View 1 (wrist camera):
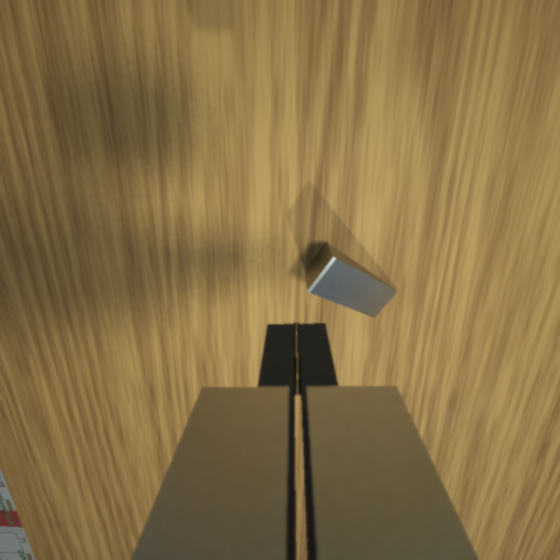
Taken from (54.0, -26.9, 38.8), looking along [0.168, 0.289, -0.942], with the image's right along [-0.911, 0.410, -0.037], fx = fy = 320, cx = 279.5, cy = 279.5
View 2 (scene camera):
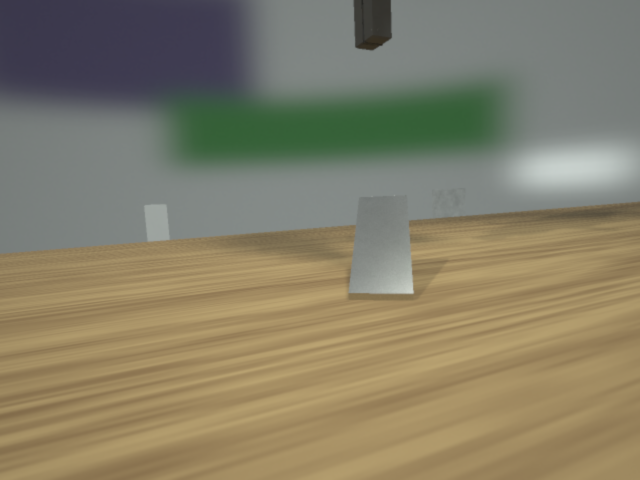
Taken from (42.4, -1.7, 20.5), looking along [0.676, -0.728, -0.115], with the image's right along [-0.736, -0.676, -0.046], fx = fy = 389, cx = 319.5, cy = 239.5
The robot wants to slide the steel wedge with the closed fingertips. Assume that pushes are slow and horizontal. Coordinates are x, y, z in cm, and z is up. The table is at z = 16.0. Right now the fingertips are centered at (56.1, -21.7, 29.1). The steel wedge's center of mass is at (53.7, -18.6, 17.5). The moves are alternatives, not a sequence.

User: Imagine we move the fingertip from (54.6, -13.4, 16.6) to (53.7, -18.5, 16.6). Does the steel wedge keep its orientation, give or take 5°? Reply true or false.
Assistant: false

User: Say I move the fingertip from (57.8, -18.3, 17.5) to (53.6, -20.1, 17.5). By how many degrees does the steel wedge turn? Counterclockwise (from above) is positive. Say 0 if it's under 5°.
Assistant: -43

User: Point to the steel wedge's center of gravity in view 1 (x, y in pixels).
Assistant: (343, 279)

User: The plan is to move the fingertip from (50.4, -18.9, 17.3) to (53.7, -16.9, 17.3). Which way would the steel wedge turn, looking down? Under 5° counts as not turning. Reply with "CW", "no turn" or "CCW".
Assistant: CW

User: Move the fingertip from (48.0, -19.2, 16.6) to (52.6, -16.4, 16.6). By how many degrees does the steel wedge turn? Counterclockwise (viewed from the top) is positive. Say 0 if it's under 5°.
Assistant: -38

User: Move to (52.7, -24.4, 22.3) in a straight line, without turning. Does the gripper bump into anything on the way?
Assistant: No

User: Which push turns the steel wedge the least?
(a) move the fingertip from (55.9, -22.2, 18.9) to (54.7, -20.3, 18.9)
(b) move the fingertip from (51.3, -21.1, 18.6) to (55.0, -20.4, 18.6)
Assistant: (a)
